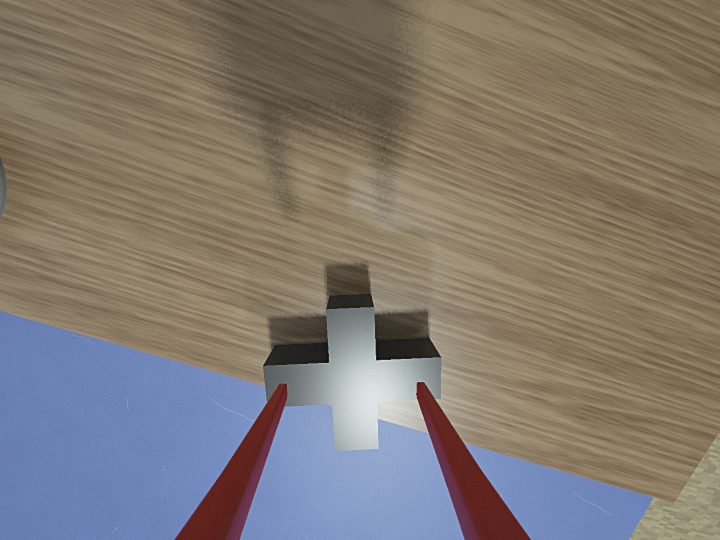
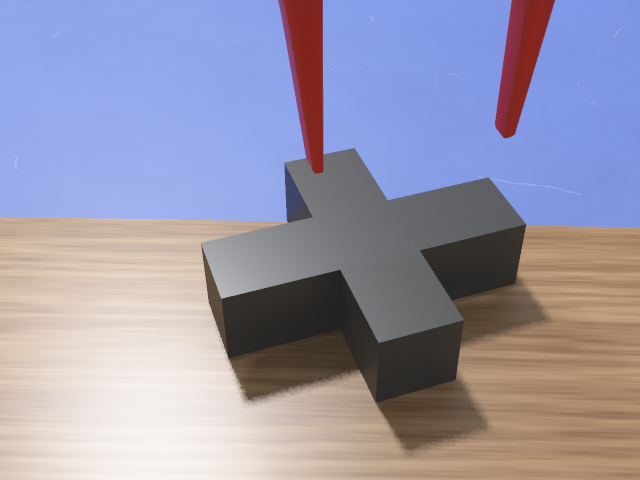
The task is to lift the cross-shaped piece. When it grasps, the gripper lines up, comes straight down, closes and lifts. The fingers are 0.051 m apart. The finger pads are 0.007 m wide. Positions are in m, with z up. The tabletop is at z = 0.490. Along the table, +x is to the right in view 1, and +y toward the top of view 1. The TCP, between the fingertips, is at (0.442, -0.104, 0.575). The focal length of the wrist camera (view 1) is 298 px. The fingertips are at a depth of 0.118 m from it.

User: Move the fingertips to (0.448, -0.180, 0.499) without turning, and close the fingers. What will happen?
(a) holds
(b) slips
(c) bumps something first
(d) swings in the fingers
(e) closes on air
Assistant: a

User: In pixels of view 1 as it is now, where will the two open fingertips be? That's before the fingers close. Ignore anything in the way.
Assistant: (323, 424) and (396, 423)

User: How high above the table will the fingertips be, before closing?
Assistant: 0.009 m
